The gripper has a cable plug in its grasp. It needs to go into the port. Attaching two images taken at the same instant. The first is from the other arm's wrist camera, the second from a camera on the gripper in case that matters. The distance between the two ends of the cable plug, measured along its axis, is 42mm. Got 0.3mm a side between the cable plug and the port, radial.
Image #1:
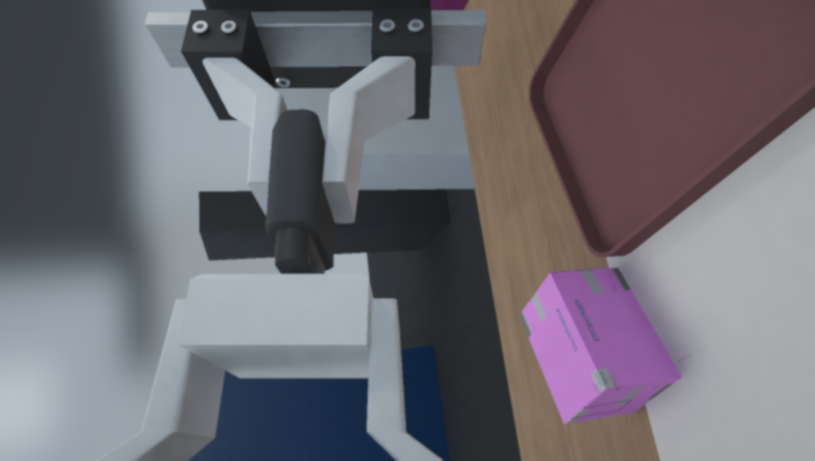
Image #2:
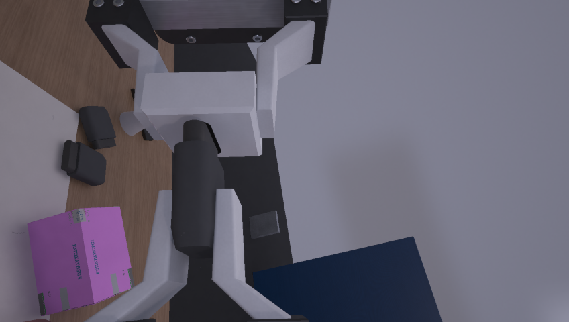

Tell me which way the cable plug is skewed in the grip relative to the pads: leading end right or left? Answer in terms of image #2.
Left
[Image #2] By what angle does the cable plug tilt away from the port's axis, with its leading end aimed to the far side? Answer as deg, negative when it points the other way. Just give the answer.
1.3
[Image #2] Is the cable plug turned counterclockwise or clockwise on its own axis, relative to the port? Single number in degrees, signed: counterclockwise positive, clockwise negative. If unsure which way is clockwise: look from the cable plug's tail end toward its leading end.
0.0
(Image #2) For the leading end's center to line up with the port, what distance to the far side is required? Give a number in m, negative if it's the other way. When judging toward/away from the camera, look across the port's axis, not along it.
0.0066
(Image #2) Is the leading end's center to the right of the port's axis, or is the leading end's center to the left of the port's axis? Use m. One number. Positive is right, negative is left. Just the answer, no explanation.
-0.0015
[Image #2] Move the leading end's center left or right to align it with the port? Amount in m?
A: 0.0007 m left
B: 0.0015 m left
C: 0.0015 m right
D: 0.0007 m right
C
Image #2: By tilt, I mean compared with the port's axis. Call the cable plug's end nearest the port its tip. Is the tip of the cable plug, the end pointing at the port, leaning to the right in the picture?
No
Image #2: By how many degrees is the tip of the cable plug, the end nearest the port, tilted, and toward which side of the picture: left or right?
2.8° to the left
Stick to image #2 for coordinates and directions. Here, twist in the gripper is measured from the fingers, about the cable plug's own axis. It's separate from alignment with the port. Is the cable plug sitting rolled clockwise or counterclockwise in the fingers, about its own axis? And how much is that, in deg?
0.0°
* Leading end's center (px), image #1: (301, 281)
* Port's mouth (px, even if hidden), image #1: (306, 301)
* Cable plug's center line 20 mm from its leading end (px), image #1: (304, 209)
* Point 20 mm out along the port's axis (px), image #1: (312, 231)
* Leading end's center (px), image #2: (202, 138)
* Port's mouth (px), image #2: (206, 139)
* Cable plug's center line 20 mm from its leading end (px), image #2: (201, 189)
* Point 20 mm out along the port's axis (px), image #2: (202, 187)
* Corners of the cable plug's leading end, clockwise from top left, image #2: (180, 120), (203, 118), (219, 153), (200, 155)
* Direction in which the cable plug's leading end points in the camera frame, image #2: [-0.07, -0.92, 0.38]
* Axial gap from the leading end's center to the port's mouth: 0.0030 m
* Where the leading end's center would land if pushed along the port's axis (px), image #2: (202, 131)
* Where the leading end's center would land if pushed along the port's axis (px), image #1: (300, 293)
